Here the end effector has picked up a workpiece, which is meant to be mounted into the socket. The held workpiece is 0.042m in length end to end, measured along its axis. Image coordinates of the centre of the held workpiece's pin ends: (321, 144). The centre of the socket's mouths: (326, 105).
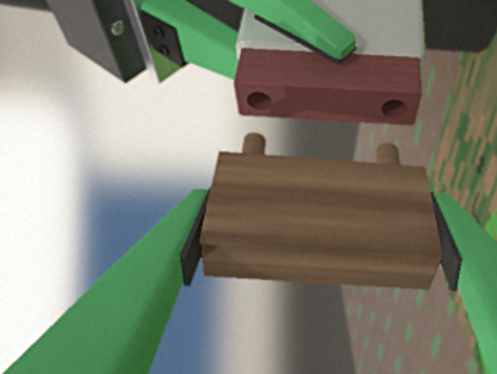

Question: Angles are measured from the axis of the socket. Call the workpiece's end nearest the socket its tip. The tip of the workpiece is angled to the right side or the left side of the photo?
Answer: It is angled to the left side.
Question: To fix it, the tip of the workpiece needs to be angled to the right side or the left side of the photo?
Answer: It needs to be angled to the right side.
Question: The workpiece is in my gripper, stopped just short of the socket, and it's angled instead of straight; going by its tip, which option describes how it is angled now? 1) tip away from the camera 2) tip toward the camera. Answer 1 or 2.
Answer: 1
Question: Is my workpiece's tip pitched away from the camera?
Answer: Yes.
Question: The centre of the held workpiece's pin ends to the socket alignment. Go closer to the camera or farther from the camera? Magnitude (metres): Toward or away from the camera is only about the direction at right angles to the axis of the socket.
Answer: 0.0082 m closer
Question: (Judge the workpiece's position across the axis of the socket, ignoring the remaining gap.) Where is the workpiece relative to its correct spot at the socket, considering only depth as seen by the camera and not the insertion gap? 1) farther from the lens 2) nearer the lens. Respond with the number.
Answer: 1
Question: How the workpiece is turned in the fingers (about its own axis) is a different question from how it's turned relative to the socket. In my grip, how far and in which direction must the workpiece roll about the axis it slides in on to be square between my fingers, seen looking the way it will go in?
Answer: 4° counterclockwise
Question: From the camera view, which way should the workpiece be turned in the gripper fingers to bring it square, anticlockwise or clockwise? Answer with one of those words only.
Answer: anticlockwise
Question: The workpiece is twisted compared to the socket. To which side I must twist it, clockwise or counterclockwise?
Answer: Counterclockwise
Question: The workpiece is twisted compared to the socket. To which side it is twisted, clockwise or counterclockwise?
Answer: Clockwise
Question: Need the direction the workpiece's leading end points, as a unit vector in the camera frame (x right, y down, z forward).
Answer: [0.00, -0.73, 0.69]
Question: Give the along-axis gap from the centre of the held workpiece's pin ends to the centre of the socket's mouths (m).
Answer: 0.0071
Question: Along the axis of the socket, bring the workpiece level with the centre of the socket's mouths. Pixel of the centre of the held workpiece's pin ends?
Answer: (323, 125)
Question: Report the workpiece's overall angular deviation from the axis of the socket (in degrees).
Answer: 10
